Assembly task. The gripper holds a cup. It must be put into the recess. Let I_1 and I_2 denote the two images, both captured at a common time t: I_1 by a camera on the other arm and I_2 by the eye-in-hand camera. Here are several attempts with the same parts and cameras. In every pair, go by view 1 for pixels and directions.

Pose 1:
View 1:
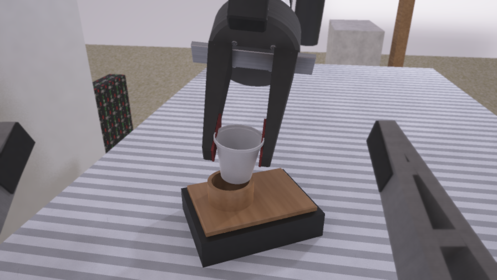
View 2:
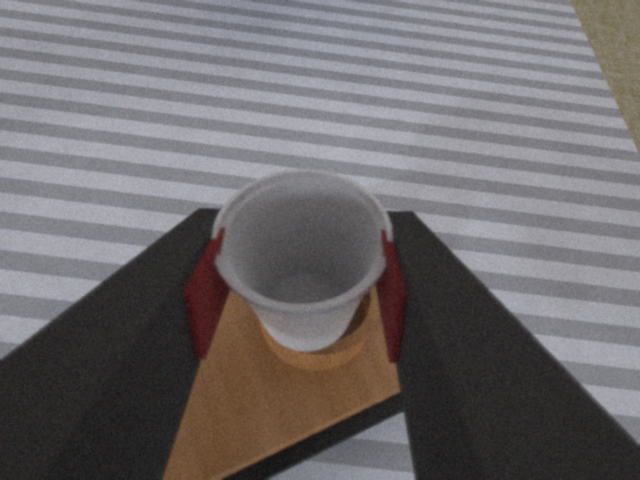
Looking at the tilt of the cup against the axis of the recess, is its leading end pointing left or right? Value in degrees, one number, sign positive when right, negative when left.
-4

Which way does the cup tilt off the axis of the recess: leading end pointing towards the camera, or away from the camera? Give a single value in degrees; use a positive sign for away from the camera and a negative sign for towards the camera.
6

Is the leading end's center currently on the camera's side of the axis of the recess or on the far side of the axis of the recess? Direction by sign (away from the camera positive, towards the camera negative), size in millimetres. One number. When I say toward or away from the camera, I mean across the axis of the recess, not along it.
5.3

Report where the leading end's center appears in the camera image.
(236, 174)

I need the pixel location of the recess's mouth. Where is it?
(230, 180)

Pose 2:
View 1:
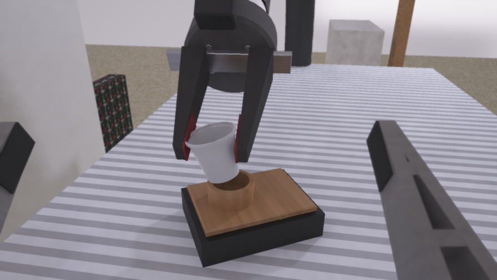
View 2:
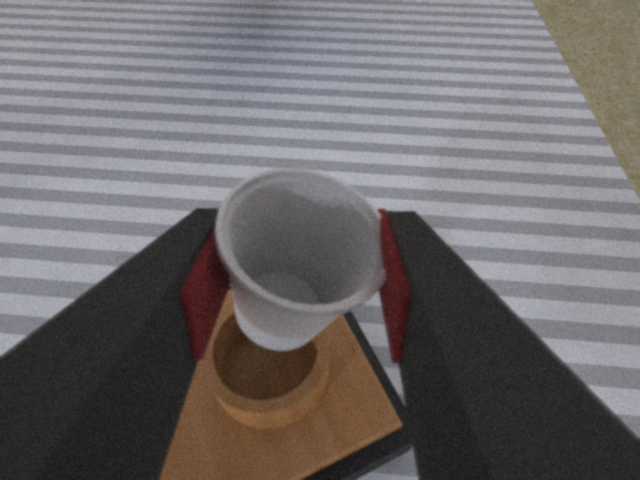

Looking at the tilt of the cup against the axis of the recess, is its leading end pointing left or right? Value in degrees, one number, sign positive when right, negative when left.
14

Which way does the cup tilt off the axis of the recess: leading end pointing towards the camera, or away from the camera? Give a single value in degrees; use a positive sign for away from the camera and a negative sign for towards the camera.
-2

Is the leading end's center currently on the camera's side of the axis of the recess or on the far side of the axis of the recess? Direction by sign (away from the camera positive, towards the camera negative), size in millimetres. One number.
-6.2

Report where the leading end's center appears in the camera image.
(223, 174)

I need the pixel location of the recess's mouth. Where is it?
(230, 180)

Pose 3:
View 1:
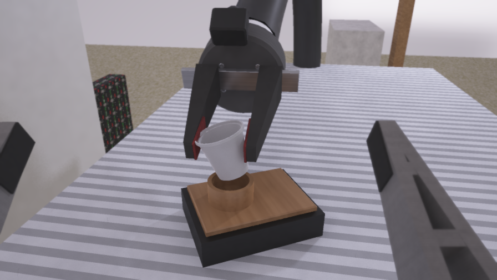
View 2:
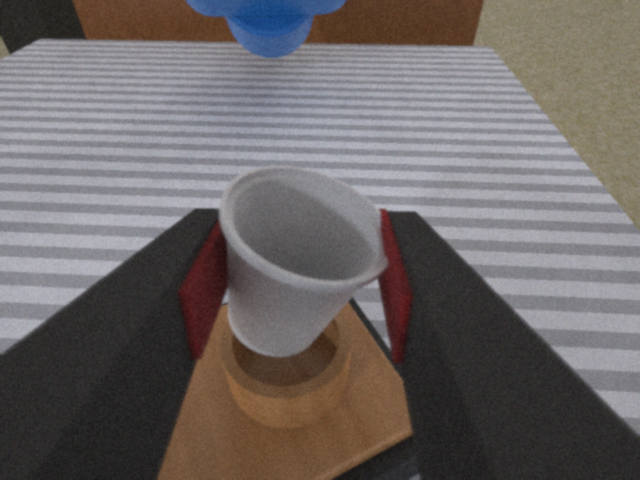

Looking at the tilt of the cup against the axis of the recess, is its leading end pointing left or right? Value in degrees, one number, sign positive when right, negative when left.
17

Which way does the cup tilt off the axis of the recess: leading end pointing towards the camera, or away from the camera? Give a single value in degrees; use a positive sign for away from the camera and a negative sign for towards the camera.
-2

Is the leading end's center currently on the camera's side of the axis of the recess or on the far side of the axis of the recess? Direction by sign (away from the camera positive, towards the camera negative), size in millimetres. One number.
-1.0

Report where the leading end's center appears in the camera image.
(233, 171)

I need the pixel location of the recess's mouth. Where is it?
(230, 180)
